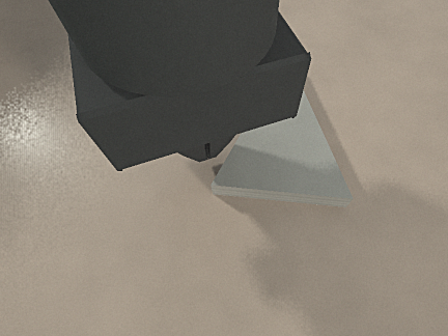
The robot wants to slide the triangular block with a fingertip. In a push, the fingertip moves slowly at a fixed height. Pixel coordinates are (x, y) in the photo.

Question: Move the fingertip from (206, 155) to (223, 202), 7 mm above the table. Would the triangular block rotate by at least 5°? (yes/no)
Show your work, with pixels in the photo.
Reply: In the photo, it goes mostly down.
The center of mass is at (282, 142).
The push's line passes left of the center of mass.
Pushing down, left of the center of mass, turns it counterclockwise.
Answer: yes
